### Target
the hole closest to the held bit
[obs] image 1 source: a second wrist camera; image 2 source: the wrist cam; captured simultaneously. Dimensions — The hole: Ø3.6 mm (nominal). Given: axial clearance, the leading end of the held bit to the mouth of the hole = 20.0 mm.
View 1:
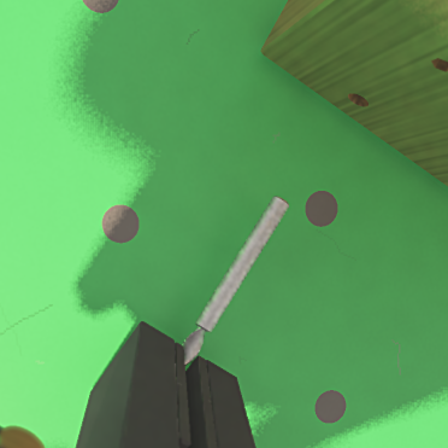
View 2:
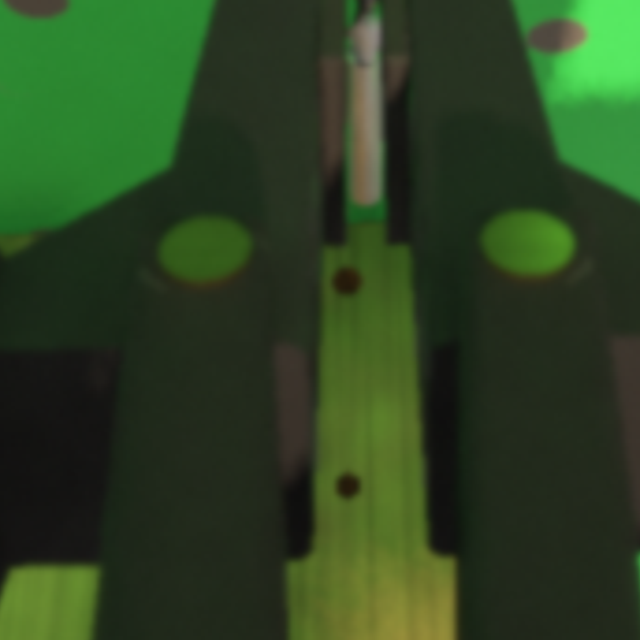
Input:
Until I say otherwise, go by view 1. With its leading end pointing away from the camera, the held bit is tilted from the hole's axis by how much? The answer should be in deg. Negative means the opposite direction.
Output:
-3
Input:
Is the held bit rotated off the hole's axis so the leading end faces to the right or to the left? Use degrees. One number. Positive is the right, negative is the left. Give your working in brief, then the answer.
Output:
Leading end at (282, 200)
20 mm back along its center line: (216, 306)
If it were straight, that would be at (221, 309)
The difference has a component of 6.4 px to the left
At about 6.21 px/mm, that's 6.4 / 6.21 = 1.0 mm
Its rear end leans asin(1.0 / 20) = 3° that way, so its leading end points to the right
Answer: 3
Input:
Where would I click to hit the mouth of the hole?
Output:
(358, 100)
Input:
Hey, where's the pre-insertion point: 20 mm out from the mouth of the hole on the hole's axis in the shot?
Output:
(297, 209)
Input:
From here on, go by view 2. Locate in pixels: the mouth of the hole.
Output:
(346, 281)
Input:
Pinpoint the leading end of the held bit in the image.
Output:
(365, 193)
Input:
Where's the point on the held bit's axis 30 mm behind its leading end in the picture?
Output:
(363, 11)
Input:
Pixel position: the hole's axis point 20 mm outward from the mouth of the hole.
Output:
(337, 198)
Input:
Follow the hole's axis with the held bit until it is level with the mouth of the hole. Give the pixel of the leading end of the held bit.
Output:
(372, 276)
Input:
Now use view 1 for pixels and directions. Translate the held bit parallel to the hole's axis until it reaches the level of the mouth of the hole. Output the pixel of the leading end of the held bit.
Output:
(342, 90)
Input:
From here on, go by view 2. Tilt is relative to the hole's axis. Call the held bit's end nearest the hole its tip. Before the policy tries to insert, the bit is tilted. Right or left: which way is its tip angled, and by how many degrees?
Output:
Left, 2 degrees
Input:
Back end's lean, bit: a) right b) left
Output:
a
